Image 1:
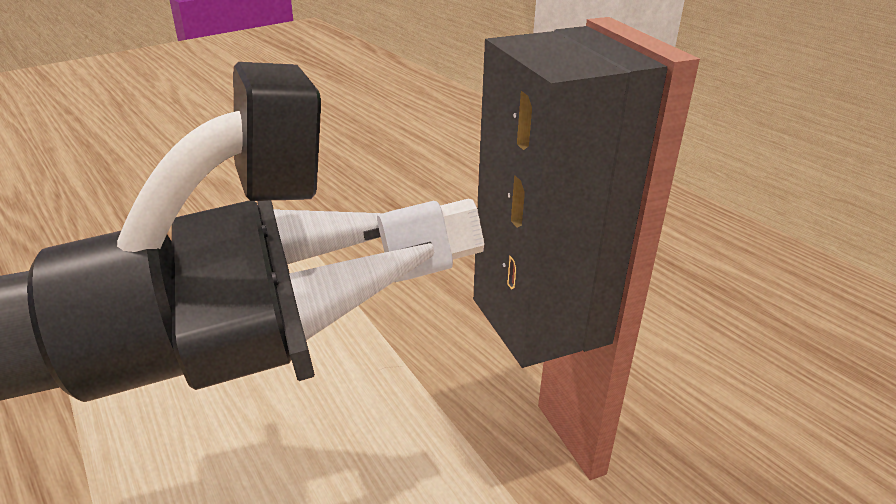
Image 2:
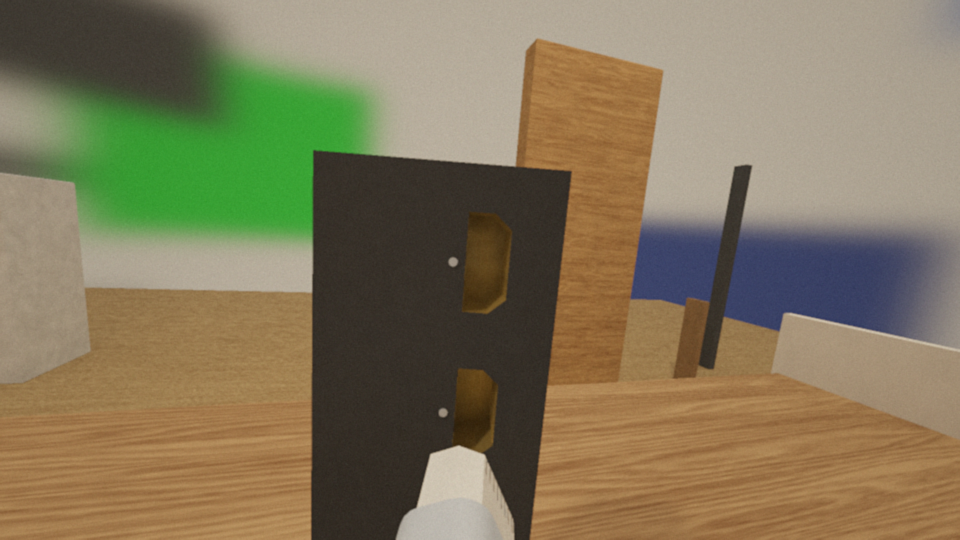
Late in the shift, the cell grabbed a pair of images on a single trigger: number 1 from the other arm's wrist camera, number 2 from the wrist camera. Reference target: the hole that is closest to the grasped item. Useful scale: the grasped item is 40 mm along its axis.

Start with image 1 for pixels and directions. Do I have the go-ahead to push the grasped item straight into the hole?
Not yet. Tilt the grasped item's rear end 3 degrees toward the top of the picture and 6 degrees nearer to the camera, pivoting on its tip. Turn it 26 degrees clockwise, as seen from its rear end. Shift the grasped item 6 mm toward the top of the picture and 3 mm nearer to the camera. Then guide it straight in.
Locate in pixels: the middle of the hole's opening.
(517, 203)
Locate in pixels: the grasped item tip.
(477, 225)
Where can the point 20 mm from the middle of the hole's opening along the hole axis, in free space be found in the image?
(474, 212)
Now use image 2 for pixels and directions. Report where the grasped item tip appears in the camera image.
(475, 493)
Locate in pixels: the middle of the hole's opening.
(474, 414)
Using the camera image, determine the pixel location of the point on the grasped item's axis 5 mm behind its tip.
(474, 515)
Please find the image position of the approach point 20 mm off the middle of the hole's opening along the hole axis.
(476, 467)
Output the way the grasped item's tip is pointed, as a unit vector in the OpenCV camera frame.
[0.06, -0.25, 0.97]
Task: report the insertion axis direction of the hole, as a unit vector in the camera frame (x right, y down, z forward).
[-0.01, -0.16, 0.99]
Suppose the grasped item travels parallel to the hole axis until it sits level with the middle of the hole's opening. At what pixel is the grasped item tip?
(475, 438)
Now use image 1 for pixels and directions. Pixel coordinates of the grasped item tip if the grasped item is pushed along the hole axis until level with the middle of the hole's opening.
(517, 217)
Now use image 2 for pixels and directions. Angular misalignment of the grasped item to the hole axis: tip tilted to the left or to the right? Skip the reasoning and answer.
Right
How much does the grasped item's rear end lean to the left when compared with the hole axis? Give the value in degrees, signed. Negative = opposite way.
4
